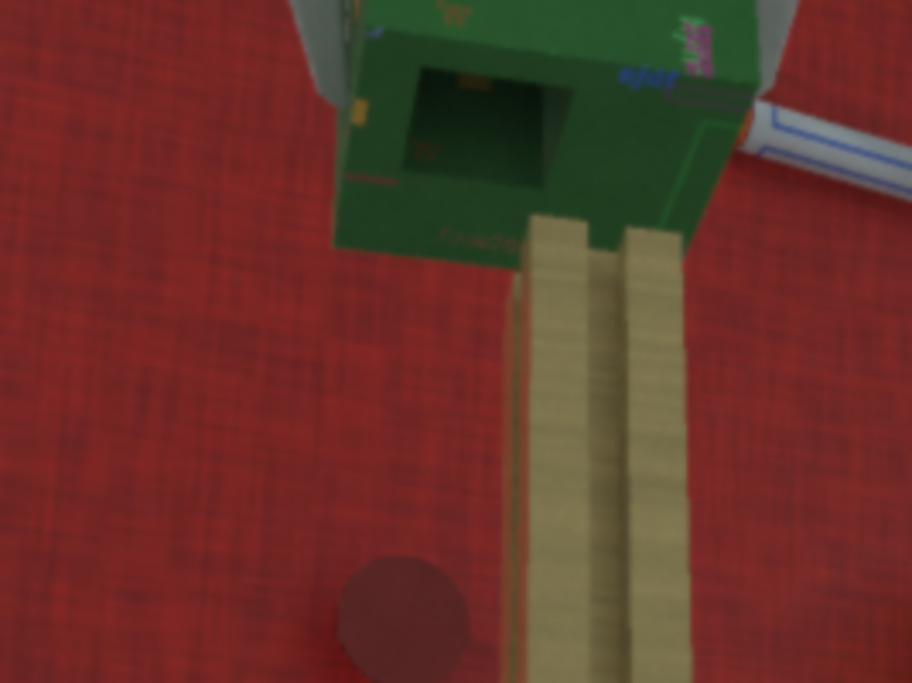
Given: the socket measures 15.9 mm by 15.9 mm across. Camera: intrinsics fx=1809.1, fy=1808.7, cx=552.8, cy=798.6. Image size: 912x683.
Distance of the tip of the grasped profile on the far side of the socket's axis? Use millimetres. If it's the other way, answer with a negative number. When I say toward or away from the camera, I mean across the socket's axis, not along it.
-0.5

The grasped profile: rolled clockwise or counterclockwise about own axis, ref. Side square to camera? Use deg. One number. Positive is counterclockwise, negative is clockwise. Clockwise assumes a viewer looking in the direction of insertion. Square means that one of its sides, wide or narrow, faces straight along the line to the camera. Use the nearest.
-13

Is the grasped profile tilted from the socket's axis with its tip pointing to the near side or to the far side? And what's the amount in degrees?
near side, 1°

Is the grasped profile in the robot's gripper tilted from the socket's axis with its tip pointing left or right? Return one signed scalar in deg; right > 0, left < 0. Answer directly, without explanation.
1

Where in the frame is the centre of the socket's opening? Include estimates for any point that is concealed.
x=485, y=131

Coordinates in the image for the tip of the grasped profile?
x=590, y=270

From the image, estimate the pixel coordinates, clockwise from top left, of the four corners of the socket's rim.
x=420, y=66, x=575, y=88, x=543, y=190, x=399, y=171

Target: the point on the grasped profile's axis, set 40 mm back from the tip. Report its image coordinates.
x=591, y=630

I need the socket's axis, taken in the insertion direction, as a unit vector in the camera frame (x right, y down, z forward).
[-0.01, -0.94, 0.35]

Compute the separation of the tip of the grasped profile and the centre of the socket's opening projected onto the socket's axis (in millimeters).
18.0 mm

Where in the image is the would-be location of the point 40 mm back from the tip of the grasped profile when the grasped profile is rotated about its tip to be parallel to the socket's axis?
x=597, y=625

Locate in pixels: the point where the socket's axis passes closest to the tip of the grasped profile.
x=484, y=273

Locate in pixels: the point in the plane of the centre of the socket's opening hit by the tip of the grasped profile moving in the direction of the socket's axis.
x=587, y=127
